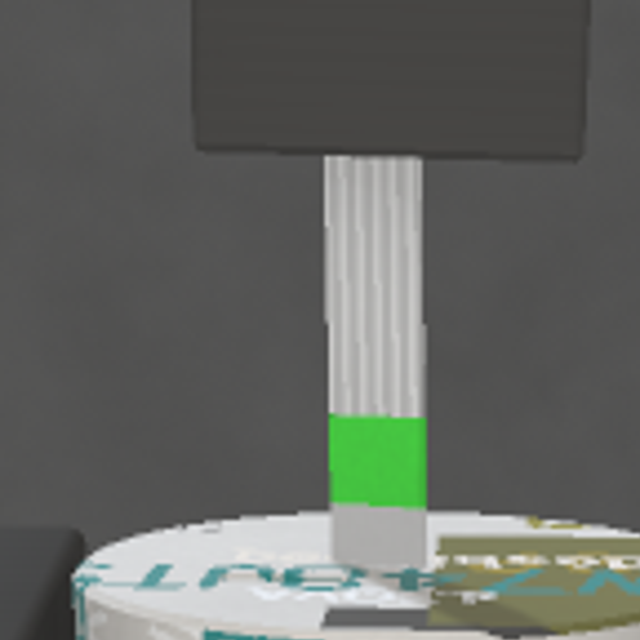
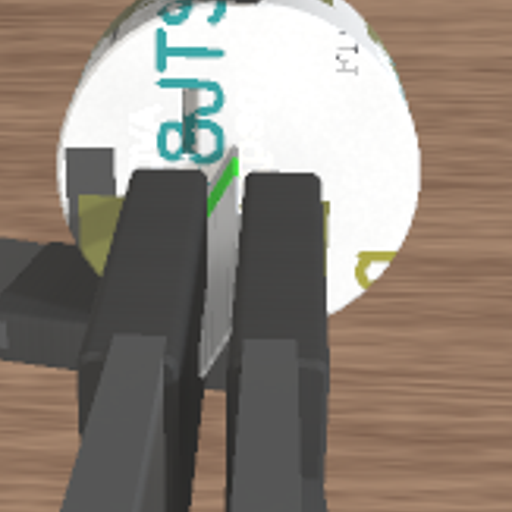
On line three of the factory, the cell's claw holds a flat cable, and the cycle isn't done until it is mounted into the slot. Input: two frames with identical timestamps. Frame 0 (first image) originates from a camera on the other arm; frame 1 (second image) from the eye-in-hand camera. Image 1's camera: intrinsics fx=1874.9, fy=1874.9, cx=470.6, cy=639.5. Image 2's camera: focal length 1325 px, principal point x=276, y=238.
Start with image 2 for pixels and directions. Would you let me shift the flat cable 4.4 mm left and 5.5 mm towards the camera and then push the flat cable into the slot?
No. Turn the flat cable 29° counterclockwise, as seen from its rear end. Then make that move, and guide it straight in.

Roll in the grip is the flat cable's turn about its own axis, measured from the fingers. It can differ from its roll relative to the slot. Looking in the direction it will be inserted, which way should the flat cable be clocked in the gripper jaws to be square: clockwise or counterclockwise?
Counterclockwise

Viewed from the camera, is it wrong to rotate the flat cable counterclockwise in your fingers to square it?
No

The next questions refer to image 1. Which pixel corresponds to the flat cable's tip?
x=379, y=564

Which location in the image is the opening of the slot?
x=286, y=577

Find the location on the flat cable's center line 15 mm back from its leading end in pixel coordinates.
x=375, y=339

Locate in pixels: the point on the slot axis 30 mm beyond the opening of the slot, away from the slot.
x=281, y=103

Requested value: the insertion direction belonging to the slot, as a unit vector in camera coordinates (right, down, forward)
[-0.01, 0.97, 0.23]

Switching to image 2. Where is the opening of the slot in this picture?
x=189, y=122

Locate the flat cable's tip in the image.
x=220, y=170

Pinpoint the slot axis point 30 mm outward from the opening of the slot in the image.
x=173, y=226

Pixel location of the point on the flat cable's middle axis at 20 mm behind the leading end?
x=220, y=236

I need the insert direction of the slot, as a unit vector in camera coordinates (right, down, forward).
[-0.01, -0.42, 0.91]

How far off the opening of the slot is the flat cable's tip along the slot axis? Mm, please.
0.3 mm

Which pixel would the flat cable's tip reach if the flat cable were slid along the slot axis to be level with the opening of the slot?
x=220, y=169

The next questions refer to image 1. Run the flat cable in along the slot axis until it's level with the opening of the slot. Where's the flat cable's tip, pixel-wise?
x=379, y=568

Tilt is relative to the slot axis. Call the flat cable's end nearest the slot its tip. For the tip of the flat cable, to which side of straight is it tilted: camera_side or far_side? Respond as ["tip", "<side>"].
["tip", "camera_side"]

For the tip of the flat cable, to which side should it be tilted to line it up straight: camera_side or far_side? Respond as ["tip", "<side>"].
["tip", "far_side"]
